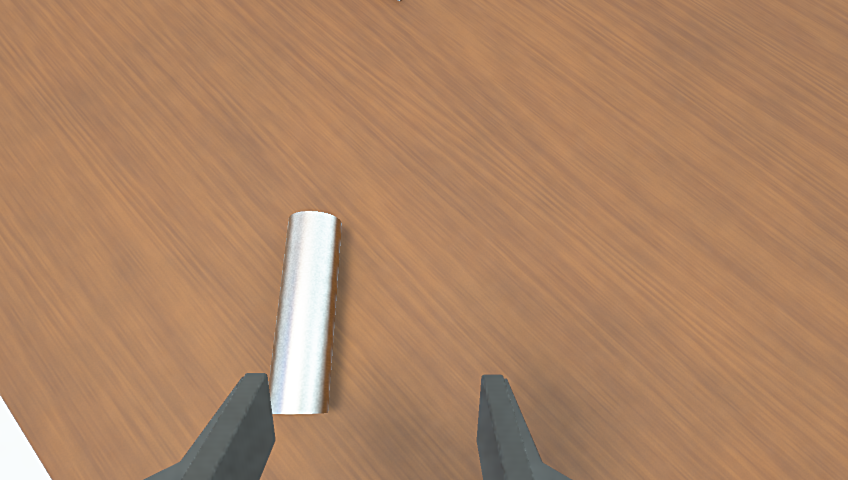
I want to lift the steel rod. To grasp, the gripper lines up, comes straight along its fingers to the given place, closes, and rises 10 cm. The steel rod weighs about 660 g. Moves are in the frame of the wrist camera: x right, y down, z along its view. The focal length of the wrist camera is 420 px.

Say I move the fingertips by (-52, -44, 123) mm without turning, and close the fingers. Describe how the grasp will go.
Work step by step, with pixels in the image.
Open fingertips: (259, 240) and (358, 241)
Their height above the table: 32 mm
Way in: clear.
The fingers overlap it by 8 mm from their tips.
They meet a corner or a slope.
That's too steep for friction to hold.
Answer: It slips out of the fingers as they lift.
